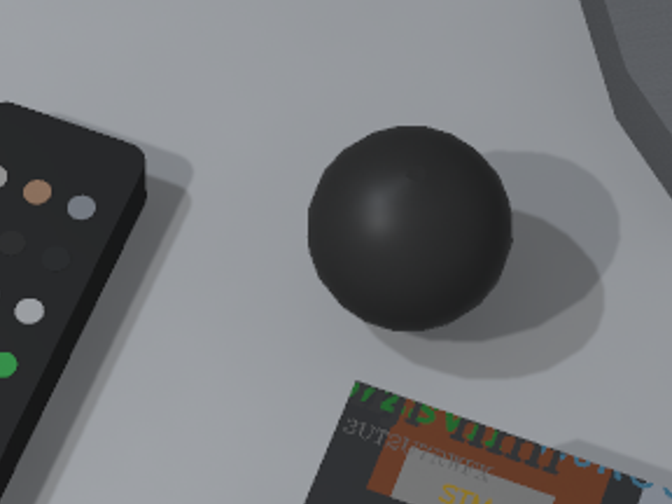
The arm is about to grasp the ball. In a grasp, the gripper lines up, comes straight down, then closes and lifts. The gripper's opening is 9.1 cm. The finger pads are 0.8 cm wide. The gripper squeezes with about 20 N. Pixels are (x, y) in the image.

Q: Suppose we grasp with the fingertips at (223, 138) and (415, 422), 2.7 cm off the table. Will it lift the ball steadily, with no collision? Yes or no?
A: No
